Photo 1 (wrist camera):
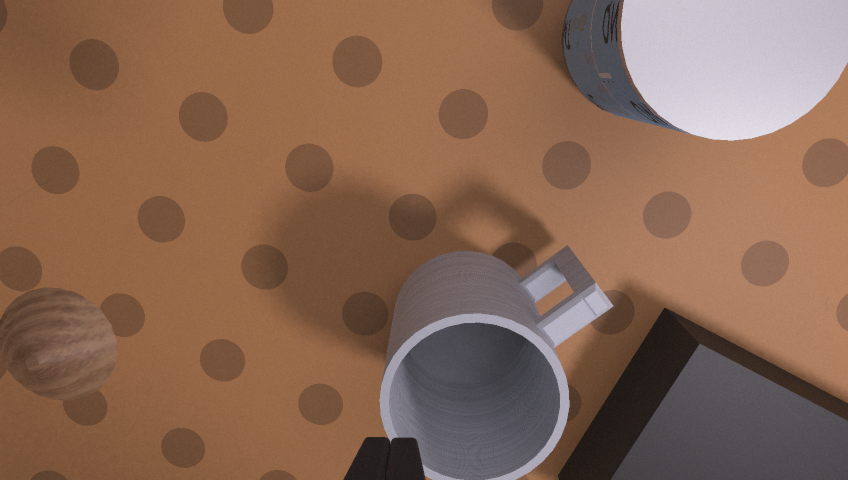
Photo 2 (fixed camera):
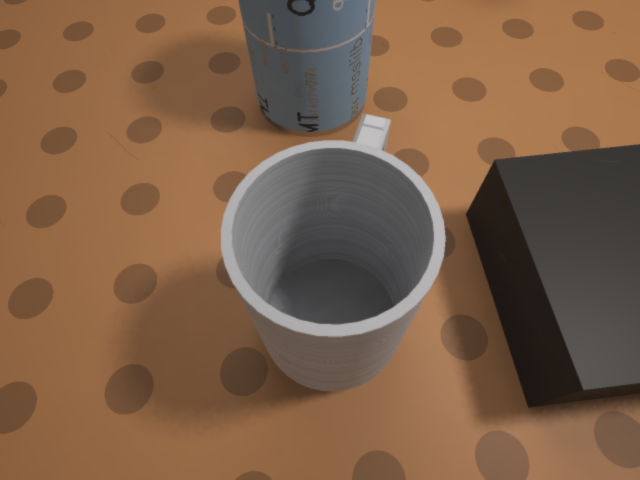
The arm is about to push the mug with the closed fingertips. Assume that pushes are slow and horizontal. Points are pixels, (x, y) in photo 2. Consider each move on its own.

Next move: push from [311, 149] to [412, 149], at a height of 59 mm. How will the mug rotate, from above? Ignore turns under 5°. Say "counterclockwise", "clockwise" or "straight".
clockwise

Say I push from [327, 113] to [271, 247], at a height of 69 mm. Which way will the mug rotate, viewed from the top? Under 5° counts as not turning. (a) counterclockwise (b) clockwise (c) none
a

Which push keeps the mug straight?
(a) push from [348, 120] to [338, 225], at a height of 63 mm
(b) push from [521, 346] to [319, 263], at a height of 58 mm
(a)
